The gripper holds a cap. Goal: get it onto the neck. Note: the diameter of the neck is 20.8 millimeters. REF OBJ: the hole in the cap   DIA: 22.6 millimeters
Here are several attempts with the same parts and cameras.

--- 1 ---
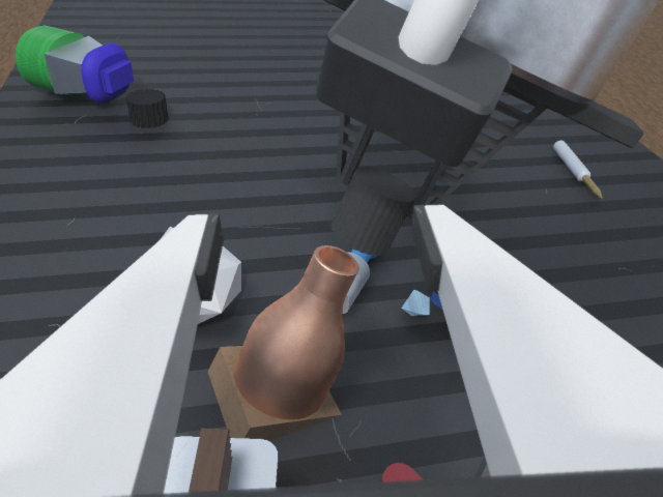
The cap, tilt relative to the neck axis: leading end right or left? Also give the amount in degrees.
0 deg
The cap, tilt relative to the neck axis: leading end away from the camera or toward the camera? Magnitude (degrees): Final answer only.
0 deg
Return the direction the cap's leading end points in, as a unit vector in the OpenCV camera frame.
[-0.37, 0.80, 0.48]
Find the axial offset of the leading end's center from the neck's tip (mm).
15.0 mm

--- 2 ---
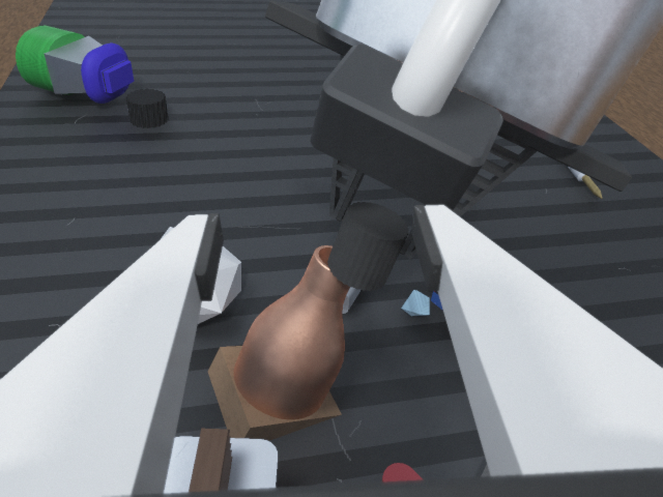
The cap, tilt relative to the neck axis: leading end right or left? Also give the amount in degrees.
Right, 3 deg
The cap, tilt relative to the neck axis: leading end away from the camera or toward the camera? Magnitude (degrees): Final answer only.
Away, 5 deg
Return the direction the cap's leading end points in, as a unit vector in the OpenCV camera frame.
[-0.29, 0.78, 0.55]
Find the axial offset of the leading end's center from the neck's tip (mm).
2.0 mm

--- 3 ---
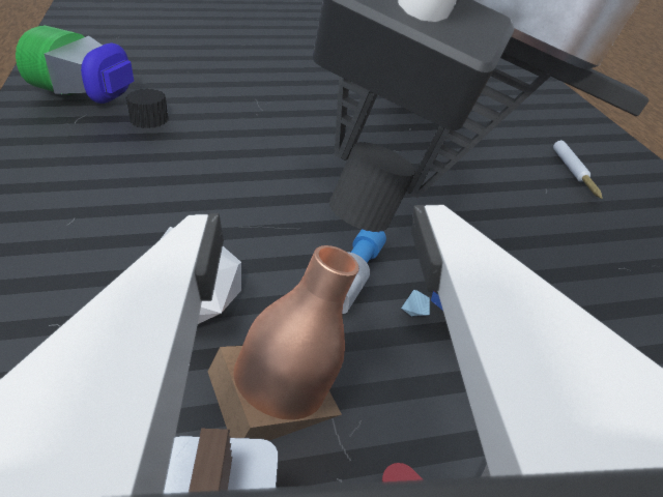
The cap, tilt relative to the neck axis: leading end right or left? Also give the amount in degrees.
0 deg
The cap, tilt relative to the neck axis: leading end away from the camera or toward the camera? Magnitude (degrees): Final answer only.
0 deg
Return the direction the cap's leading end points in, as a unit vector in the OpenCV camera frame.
[-0.37, 0.80, 0.48]
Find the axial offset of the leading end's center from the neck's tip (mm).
23.9 mm

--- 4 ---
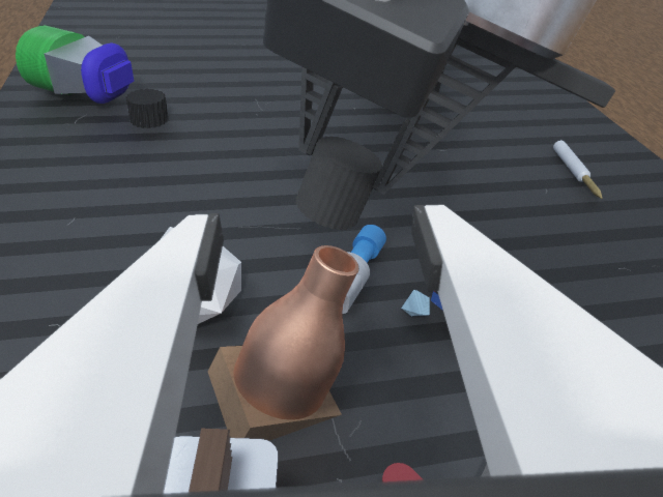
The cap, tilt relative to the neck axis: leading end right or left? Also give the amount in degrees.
Right, 1 deg
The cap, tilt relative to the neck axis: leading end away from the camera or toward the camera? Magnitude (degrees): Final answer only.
Away, 4 deg
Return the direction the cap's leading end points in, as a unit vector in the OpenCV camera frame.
[-0.34, 0.77, 0.54]
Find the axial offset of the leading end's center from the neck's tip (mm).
22.6 mm

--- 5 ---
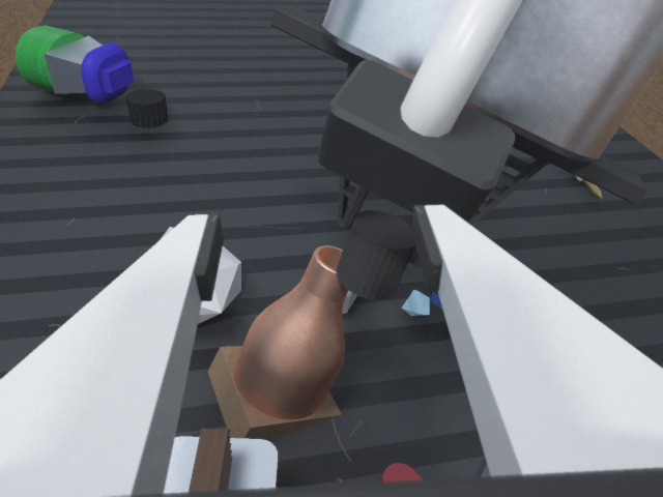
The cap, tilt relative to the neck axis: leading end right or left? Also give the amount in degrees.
Right, 5 deg
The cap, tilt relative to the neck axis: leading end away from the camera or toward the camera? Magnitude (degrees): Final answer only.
Away, 5 deg
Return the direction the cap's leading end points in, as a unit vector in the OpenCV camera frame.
[-0.27, 0.79, 0.55]
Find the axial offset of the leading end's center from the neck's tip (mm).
1.7 mm

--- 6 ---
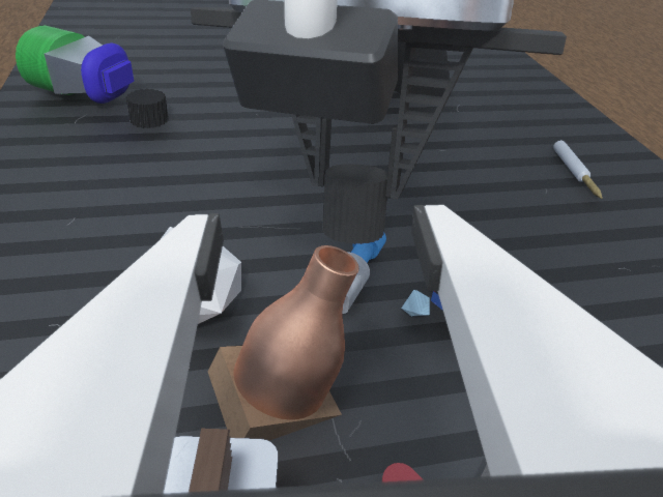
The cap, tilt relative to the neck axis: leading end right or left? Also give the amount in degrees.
Right, 19 deg
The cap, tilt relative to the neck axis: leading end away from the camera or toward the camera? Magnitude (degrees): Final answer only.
Toward, 1 deg
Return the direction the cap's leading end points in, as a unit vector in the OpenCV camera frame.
[-0.05, 0.90, 0.43]
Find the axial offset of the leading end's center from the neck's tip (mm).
13.0 mm

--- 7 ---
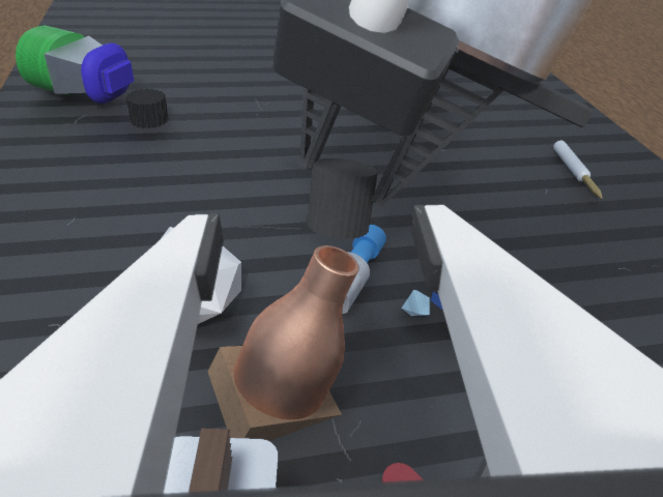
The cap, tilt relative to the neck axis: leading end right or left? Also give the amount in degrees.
Right, 16 deg
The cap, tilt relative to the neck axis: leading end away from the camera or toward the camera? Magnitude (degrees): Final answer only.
Toward, 4 deg
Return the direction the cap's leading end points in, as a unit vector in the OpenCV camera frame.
[-0.12, 0.91, 0.40]
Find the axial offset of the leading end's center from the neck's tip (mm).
14.0 mm

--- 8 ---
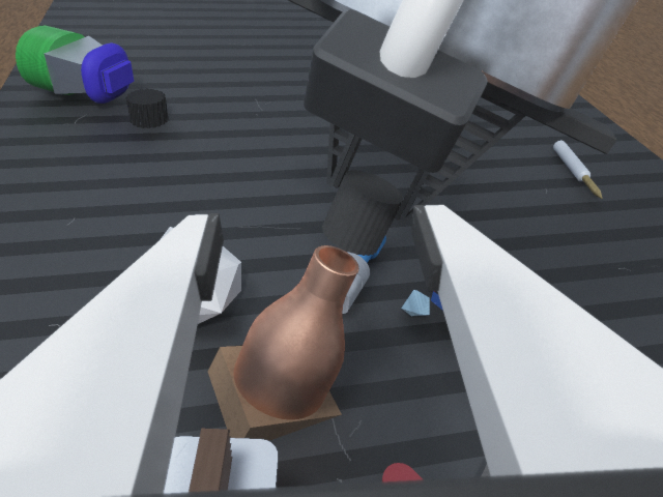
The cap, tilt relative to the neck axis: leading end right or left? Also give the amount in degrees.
0 deg
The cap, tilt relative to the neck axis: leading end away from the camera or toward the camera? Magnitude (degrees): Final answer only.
0 deg
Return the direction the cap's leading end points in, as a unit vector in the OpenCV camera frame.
[-0.37, 0.80, 0.48]
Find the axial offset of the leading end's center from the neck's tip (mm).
9.2 mm
